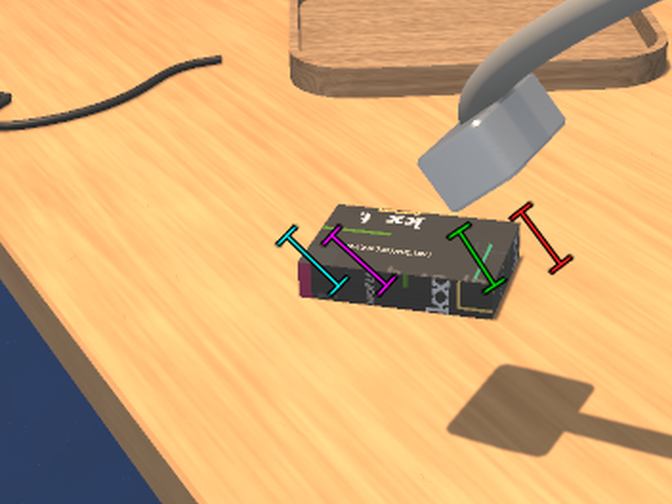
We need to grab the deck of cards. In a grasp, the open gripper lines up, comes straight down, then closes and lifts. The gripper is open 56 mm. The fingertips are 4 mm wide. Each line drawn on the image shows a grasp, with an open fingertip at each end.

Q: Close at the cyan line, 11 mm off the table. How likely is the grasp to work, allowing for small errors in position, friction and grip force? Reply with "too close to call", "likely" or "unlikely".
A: unlikely
